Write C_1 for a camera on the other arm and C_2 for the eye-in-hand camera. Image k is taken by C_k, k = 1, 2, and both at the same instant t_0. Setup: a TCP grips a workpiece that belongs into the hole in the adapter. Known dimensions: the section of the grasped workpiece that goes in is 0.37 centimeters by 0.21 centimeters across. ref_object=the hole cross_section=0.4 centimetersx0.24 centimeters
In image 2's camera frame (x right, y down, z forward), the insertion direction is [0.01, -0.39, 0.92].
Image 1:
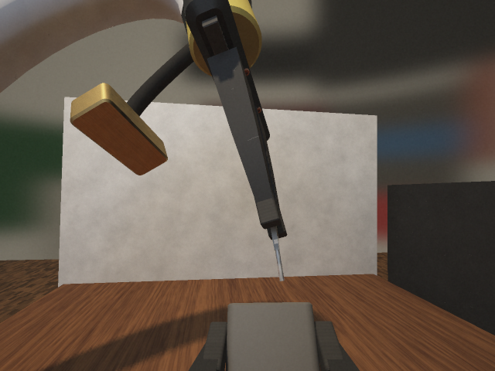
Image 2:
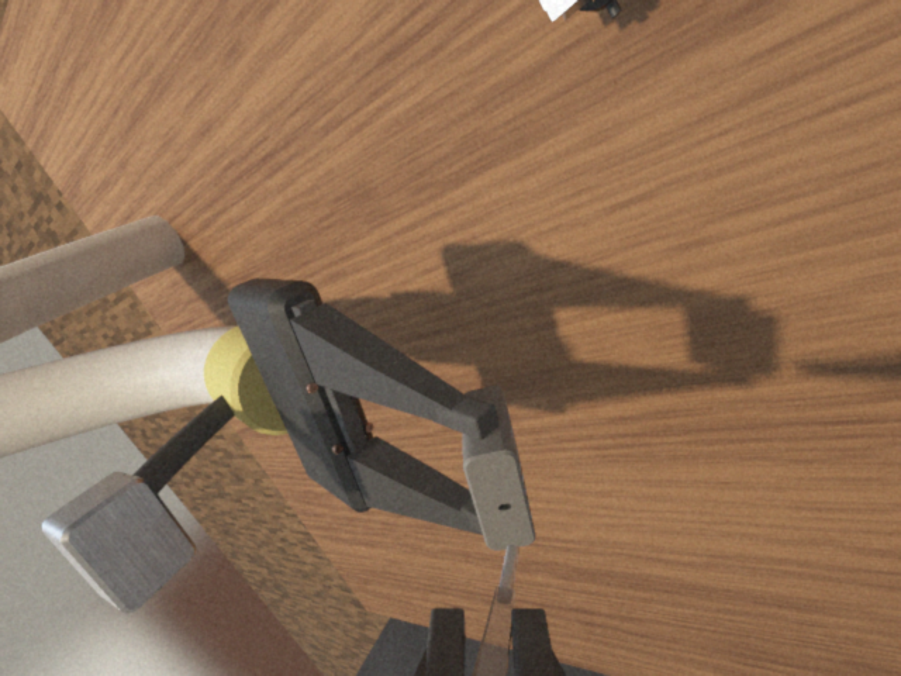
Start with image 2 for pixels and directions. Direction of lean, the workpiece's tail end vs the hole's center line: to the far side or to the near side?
Near side
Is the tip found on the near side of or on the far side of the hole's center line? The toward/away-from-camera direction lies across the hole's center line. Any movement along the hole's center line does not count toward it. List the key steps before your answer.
Image 2: tip at (513, 548), hole at (504, 507)
Image 1: tip at (282, 280), hole at (271, 304)
Let g be the gap along the axis, d the offset away from image 2's camera, and s the offset to the right in image 2
s ≈ 0.8 mm
In image 2 it looks 11.0 mm out along the axis: 0.68 g + 0.73 d = 11.0
In image 1 it looks 10.2 mm out along the axis: 1.0 g + 0.01 d - 0.1 s = 10.2
Solving: g = 10.2 mm, d = 5.5 mm
Answer: Far side
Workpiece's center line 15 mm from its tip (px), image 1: (277, 248)
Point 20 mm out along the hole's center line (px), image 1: (269, 260)
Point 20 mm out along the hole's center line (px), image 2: (512, 563)
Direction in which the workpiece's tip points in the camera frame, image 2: [0.26, -0.33, 0.91]
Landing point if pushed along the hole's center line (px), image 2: (509, 520)
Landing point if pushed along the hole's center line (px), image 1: (283, 304)
